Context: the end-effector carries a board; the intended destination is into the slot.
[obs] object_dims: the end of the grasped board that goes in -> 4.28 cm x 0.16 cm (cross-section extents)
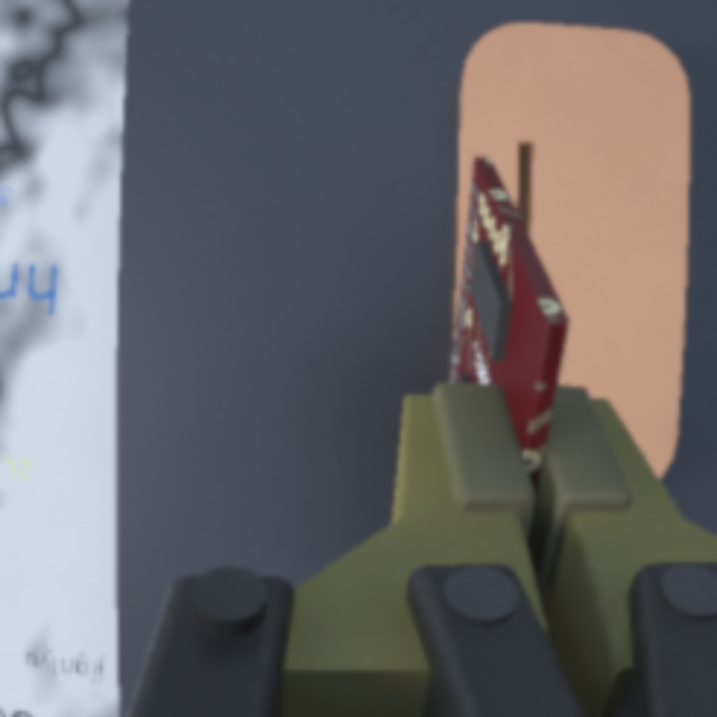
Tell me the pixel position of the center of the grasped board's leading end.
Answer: (460, 347)
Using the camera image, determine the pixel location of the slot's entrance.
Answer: (522, 287)
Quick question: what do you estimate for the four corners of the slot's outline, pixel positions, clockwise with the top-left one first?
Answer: (518, 141), (533, 142), (522, 433), (507, 432)
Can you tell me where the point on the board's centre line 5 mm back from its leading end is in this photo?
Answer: (467, 373)
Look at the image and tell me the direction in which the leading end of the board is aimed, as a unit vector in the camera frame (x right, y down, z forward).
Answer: [-0.01, -0.65, 0.76]
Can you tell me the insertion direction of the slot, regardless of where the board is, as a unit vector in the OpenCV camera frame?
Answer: [0.13, -0.18, 0.97]
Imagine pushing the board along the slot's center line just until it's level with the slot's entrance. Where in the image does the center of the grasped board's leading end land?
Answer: (451, 340)
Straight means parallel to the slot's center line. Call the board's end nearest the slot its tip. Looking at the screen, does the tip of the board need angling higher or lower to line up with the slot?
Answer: Lower
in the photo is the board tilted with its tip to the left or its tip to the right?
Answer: left
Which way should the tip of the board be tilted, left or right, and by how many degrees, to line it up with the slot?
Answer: Right, 7.2 degrees
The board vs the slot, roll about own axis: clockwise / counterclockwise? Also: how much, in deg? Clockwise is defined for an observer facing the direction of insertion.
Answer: Clockwise, 0.9°
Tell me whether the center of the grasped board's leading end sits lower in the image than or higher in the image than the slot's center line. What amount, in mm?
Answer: Lower, 8.2 mm
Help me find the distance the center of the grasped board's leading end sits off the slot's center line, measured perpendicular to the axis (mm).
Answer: 13.2 mm
